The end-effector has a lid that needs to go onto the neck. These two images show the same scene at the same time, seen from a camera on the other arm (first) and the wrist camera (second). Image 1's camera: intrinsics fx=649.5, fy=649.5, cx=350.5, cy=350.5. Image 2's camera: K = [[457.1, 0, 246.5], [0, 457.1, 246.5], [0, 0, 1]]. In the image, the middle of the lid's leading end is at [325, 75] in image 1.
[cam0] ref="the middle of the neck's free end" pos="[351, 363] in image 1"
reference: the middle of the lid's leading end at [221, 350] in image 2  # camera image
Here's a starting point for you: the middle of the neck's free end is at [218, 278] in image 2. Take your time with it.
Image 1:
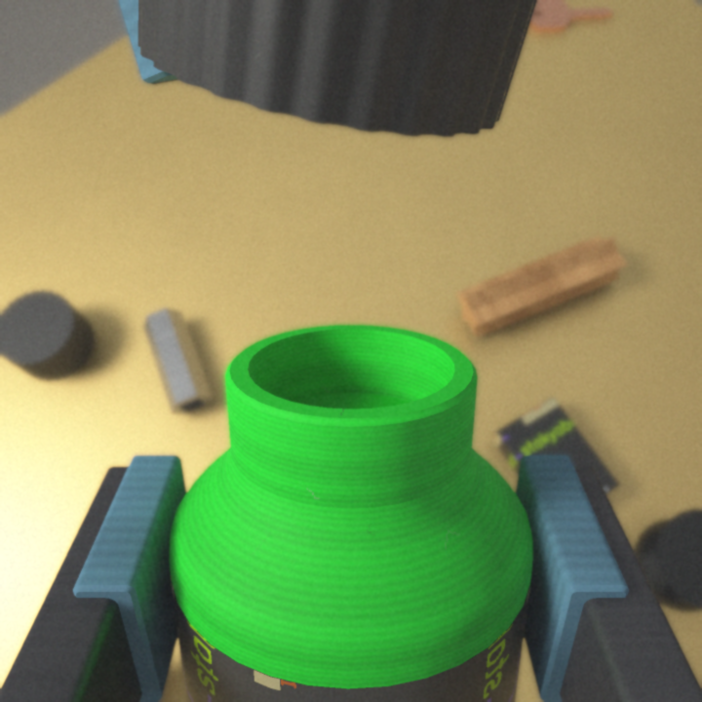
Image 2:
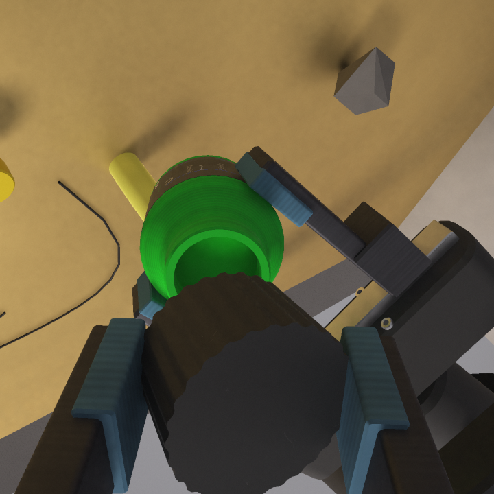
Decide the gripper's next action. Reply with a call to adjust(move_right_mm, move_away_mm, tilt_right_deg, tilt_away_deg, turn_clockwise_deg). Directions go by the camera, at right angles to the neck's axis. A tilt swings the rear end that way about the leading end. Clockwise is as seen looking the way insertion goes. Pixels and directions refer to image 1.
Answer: adjust(2.8, 0.2, -11, 13, 0)
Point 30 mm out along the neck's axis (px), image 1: [352, 101]
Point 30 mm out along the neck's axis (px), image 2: [227, 334]
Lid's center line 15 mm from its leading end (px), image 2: [249, 390]
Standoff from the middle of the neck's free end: 32.6 mm
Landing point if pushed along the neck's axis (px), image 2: [212, 285]
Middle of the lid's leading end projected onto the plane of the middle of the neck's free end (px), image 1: [328, 363]
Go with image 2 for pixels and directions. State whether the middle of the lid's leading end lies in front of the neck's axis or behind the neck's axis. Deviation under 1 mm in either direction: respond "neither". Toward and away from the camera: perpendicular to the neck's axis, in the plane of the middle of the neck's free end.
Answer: Behind
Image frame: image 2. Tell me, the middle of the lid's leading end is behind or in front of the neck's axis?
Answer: Behind
